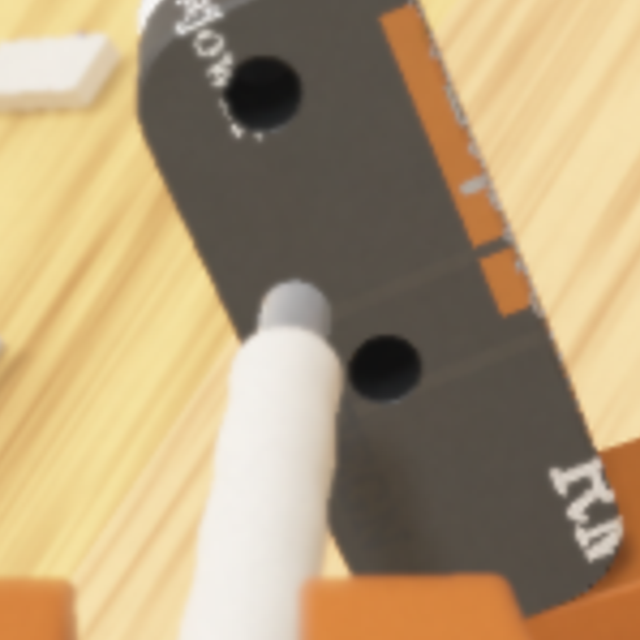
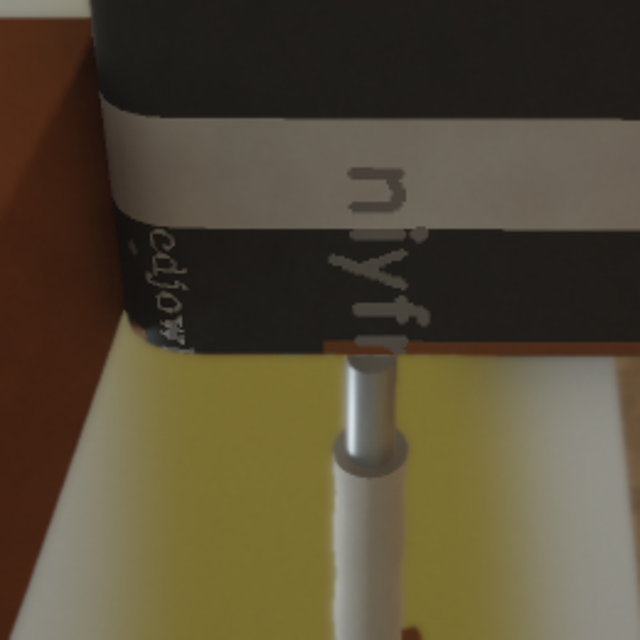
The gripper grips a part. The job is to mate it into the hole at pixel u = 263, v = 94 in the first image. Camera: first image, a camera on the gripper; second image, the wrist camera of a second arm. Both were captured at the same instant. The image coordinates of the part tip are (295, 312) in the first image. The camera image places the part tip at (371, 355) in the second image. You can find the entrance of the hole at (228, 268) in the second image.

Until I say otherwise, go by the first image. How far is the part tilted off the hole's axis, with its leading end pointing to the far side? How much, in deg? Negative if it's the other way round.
0.9
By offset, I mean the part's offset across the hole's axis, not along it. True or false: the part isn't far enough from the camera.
False
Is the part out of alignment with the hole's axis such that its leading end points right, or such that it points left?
Right
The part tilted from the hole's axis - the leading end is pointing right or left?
Right
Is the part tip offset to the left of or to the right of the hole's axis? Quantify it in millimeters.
1 mm right
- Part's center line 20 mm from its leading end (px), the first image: (275, 459)
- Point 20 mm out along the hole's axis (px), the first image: (275, 207)
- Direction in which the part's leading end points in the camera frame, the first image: [0.09, -0.48, 0.87]
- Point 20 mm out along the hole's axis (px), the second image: (245, 483)
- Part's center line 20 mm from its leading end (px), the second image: (369, 536)
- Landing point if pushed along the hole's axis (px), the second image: (368, 249)
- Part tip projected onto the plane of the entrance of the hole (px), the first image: (289, 253)
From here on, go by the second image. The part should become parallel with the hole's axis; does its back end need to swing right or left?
Right
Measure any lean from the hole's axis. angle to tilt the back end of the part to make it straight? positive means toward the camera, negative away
+5.3°
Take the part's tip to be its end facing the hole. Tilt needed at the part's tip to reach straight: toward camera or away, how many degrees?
Away, 5.3°
